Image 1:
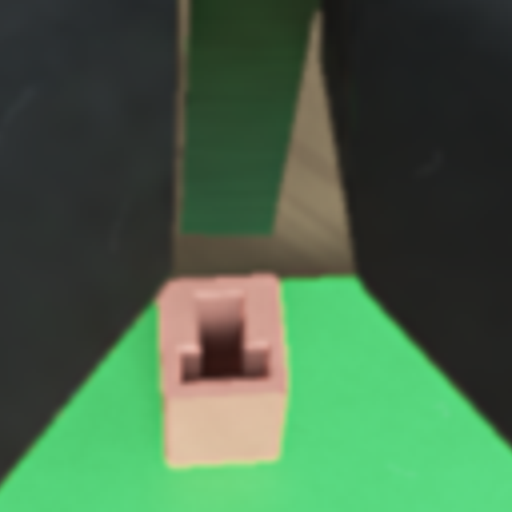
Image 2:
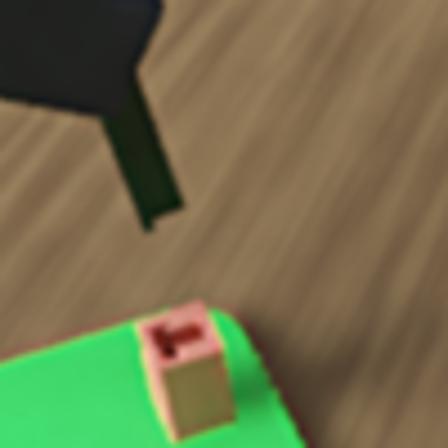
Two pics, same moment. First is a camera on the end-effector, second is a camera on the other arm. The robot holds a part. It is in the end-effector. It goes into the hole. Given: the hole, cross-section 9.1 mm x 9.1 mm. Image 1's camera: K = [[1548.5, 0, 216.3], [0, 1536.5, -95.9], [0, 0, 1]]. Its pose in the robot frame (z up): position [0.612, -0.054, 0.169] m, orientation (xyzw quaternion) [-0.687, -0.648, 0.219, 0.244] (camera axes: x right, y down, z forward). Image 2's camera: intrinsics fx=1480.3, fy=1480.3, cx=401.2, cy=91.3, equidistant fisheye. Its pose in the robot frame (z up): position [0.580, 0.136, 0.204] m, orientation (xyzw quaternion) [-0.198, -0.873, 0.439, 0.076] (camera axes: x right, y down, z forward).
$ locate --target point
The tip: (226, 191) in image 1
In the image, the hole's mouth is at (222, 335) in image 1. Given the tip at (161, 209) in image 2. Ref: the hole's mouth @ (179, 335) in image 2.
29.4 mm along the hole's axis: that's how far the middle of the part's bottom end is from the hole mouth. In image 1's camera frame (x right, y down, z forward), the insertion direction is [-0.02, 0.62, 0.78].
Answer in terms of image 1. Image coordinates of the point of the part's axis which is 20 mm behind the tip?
(236, 102)
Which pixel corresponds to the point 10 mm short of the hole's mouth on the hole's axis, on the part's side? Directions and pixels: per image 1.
(224, 295)
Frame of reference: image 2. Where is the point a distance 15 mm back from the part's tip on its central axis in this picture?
(136, 144)
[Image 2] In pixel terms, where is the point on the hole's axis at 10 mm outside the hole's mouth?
(171, 295)
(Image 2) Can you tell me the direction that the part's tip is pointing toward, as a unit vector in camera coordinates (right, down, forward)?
[0.16, 0.75, 0.65]
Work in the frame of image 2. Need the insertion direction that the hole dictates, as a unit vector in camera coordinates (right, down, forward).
[0.04, 0.80, 0.60]
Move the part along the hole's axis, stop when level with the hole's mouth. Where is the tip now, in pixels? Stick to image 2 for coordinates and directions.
(185, 333)
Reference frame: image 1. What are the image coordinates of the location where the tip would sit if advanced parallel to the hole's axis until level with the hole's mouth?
(220, 324)
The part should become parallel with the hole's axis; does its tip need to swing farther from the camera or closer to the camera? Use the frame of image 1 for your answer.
Closer
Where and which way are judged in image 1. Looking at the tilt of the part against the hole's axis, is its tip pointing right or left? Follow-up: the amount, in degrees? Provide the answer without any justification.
1° left
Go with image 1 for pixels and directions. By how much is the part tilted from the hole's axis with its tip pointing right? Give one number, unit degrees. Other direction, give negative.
-1
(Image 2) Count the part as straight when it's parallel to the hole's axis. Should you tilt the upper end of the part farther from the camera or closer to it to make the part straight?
farther
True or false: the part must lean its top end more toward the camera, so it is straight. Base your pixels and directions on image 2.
False
